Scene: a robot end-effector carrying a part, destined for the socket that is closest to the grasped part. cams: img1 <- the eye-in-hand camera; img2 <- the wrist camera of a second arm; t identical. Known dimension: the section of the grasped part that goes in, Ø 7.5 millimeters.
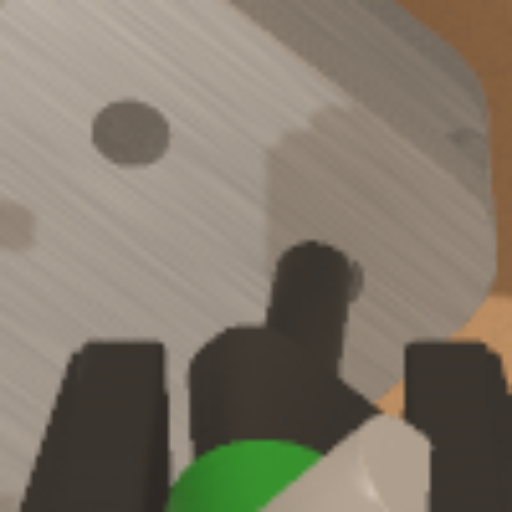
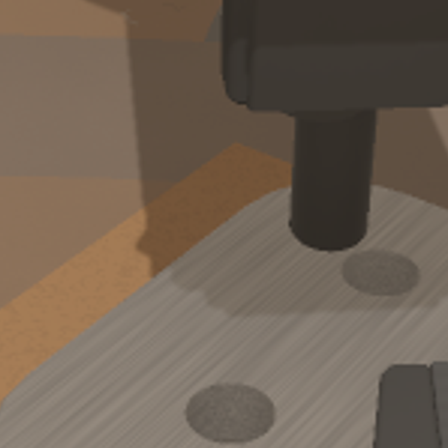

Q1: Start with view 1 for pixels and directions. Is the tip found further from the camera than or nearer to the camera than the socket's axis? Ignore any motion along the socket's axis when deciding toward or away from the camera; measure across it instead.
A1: nearer
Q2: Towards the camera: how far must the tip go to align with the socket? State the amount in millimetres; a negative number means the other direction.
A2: -5.6
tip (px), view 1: (314,272)
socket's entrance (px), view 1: (325,279)
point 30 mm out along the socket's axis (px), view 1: (310,510)
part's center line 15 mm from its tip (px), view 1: (296,381)
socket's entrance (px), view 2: (380,272)
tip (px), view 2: (328,228)
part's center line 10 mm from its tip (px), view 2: (334,141)
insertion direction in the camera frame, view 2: [-0.04, 0.91, 0.41]
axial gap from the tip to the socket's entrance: 6.0 mm
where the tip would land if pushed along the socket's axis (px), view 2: (324,280)
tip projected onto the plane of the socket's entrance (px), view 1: (317,232)
